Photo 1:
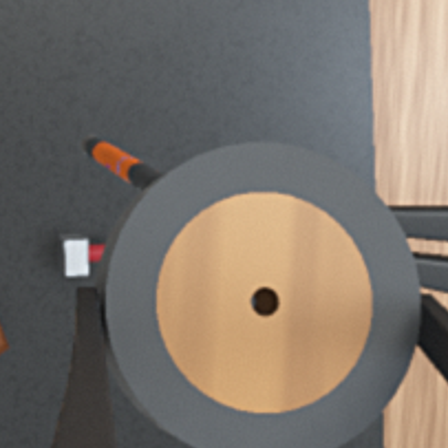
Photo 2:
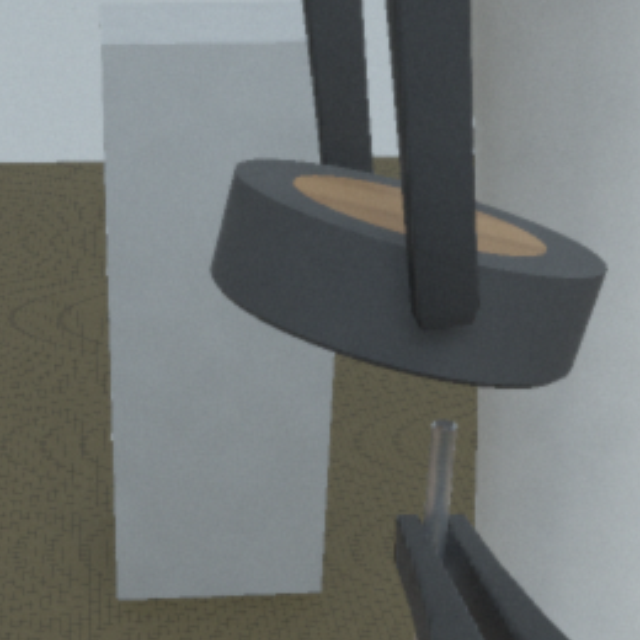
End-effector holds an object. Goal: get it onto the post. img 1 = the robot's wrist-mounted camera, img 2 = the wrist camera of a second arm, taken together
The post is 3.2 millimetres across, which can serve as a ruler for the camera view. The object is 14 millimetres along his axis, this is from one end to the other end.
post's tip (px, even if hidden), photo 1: (251, 243)
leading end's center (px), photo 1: (241, 302)
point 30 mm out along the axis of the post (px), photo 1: (313, 281)
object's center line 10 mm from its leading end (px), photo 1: (258, 301)
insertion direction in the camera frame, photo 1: [-0.12, -0.15, 0.98]
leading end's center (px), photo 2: (387, 317)
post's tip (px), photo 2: (444, 423)
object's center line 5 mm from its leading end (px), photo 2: (398, 280)
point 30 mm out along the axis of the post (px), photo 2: (464, 194)
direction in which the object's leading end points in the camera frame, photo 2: [-0.23, 0.91, 0.35]
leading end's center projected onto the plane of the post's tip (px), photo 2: (381, 408)
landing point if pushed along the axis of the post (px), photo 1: (219, 284)
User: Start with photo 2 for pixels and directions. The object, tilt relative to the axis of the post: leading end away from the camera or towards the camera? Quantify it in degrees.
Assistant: 6 degrees towards
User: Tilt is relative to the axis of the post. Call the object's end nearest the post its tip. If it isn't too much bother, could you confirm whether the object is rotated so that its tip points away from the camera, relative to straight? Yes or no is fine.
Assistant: No
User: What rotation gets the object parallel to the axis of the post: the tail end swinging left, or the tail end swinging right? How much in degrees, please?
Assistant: 12 degrees left
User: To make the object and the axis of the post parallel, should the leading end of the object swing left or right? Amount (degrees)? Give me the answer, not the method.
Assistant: 12 degrees right
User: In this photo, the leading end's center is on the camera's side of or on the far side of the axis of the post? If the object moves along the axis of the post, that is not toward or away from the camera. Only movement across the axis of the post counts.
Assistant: far side
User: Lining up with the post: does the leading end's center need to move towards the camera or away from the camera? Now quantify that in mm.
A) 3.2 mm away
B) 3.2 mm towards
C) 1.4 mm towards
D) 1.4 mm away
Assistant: B
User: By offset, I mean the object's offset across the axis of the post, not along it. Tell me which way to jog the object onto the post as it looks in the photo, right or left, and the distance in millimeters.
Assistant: Right, 8.2 millimeters
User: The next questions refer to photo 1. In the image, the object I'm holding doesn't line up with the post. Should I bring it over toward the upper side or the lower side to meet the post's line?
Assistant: upper
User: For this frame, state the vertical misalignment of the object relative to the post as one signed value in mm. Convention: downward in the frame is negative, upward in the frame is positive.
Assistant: -7.0 mm
